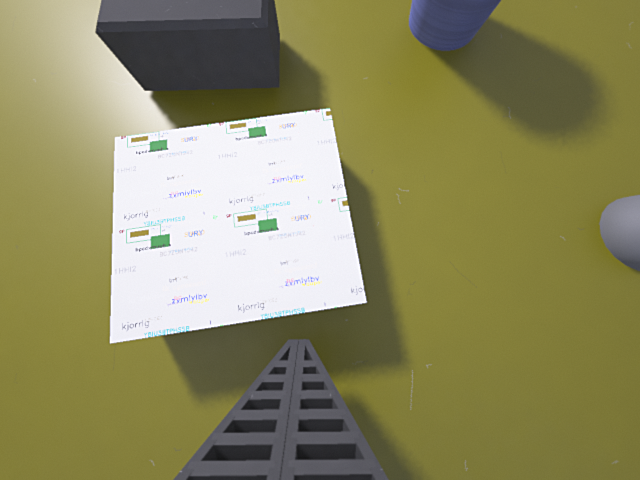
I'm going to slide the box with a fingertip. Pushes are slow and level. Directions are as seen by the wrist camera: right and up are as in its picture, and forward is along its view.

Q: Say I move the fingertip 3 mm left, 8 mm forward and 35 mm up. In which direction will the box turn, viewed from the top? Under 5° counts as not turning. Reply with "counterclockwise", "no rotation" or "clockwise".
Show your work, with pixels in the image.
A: The push goes from (299, 346) to (293, 266).
In the image, it goes mostly up.
The center of mass is at (242, 224). Projected to the push's height, it's at (234, 216).
The push's line passes right of the center of mass.
Pushing up, right of the center of mass, turns it counterclockwise.
Answer: counterclockwise
